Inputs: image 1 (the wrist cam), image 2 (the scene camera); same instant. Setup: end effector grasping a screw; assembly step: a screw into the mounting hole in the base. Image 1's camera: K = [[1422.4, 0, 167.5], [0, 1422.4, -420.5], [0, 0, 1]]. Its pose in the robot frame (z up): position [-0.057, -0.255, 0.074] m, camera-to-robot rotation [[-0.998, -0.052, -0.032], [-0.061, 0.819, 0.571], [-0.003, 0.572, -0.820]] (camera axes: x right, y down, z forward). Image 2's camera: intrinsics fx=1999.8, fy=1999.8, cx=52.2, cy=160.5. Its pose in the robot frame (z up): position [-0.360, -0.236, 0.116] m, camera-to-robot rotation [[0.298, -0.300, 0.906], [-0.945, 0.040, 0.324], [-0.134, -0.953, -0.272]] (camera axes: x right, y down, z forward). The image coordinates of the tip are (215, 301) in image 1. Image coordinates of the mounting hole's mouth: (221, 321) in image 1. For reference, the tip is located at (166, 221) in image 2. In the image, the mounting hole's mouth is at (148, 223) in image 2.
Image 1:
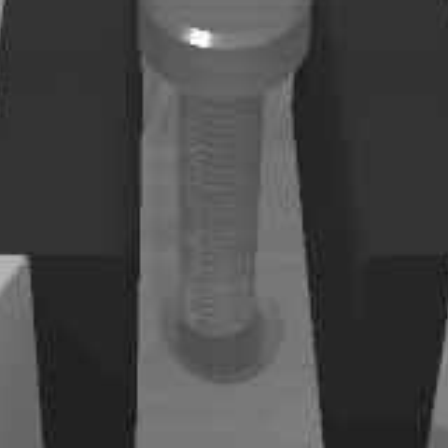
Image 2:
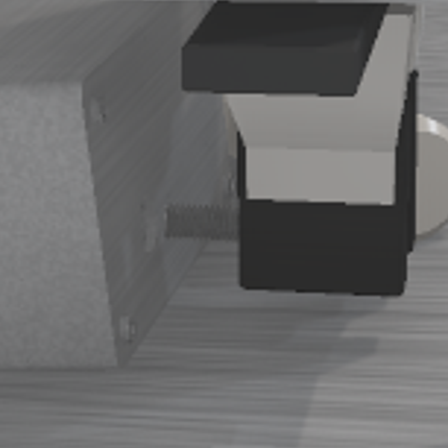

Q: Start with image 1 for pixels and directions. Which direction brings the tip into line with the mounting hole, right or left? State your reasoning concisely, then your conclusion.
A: Tip at (215, 301), mounting hole at (221, 321)
Gap along the axis ≈ 2.8 mm
Pushed straight in, it lands at (213, 320)
Its miss has a component of 8.7 px left
Scale that way ≈ 13.14 px/mm
Offset = 8.7 / 13.14 = 0.7 mm
=> Right

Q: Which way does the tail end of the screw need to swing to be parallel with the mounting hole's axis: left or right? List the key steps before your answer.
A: Tip at (215, 301)
30 mm back along its center line: (223, 14)
If it were straight, that would be at (253, 52)
The difference has a component of 36.2 px left
At about 15.6 px/mm, that's 36.2 / 15.6 = 2.3 mm
Its tail end leans asin(2.3 / 30) = 4° that way, so its tip points right
=> Right

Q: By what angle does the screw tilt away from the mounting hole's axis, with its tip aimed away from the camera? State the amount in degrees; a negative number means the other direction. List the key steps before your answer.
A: If it were straight, the screw would be seen about 29° from end-on
It's seen about 34° from end-on
Its tail end leans 34 - 29 = 5° away from the camera, so its tip points toward the camera
=> -5
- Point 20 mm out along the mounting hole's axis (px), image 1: (245, 169)
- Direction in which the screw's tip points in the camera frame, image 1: [0.00, 0.87, 0.49]
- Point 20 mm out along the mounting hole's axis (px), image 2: (270, 219)
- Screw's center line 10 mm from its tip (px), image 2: (227, 224)
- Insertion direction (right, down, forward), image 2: [-0.95, 0.04, 0.32]
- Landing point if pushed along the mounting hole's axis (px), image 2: (149, 221)

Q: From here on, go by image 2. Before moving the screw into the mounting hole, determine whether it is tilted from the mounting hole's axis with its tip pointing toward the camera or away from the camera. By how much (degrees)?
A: Toward, 5 degrees

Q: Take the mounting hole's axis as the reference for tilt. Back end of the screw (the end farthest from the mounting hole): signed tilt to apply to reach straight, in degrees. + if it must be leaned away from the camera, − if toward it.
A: -5°
